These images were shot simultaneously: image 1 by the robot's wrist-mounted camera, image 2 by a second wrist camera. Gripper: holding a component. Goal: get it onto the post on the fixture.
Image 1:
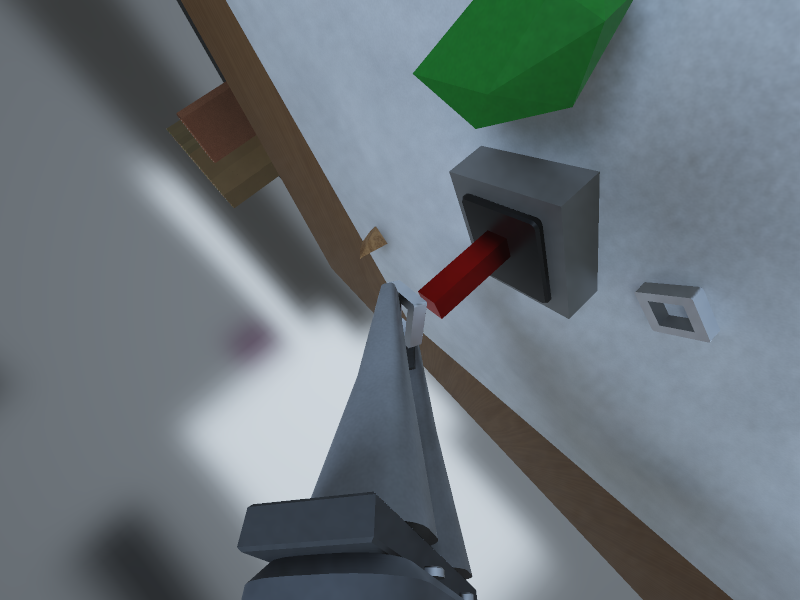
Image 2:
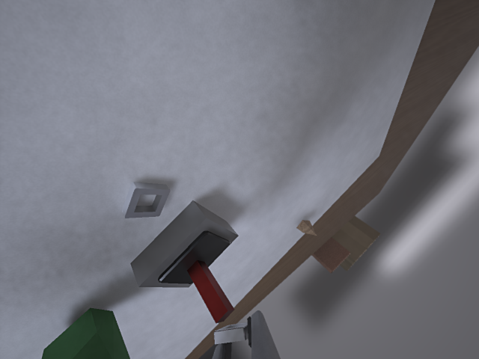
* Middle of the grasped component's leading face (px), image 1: [410, 311]
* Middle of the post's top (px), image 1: [429, 305]
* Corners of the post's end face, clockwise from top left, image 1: [417, 291], [434, 303], [441, 319], [425, 307]
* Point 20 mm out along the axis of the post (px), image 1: [389, 341]
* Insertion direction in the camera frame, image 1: [0.74, -0.65, 0.19]
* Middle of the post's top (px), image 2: [225, 316]
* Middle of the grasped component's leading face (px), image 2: [234, 326]
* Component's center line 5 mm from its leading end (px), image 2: [236, 336]
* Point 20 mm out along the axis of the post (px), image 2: [247, 352]
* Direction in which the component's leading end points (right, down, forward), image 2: [-0.17, -0.85, 0.50]
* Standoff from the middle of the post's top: 6 mm
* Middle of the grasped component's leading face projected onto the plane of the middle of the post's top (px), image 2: [228, 315]
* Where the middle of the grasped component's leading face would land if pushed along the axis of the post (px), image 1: [423, 300]
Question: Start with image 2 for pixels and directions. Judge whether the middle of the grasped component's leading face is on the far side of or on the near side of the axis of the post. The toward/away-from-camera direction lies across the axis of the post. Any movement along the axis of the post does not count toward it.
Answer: Far side
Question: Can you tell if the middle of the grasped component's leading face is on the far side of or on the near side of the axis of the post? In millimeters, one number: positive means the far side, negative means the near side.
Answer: 4
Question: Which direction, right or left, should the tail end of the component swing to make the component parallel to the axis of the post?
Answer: Right
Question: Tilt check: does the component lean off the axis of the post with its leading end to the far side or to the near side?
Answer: Near side
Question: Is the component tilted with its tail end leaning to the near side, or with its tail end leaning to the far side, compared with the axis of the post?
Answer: Far side
